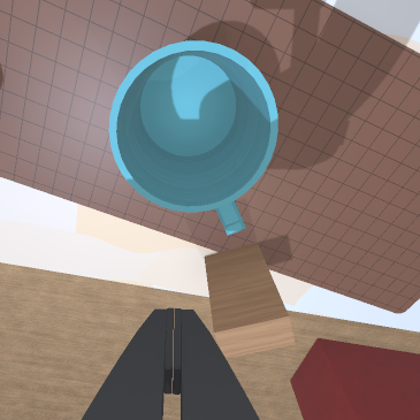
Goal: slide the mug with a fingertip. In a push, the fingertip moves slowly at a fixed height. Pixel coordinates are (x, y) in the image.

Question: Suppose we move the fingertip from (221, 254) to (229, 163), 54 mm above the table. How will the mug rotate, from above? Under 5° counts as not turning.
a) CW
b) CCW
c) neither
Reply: b
